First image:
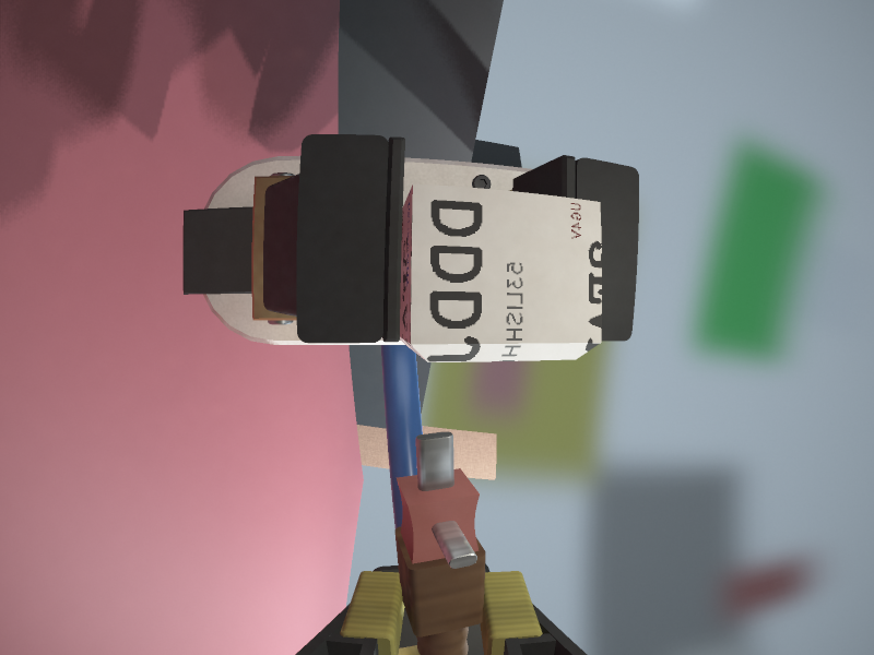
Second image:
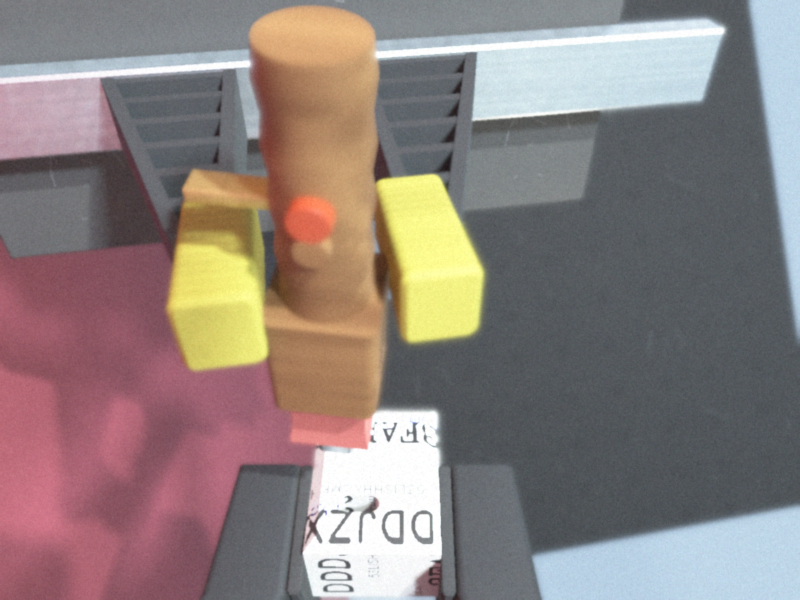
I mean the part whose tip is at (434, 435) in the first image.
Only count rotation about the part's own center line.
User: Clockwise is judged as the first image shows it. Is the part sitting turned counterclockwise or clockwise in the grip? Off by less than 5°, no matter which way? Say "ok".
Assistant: Counterclockwise
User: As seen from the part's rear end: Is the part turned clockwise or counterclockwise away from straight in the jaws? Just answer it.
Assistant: Clockwise
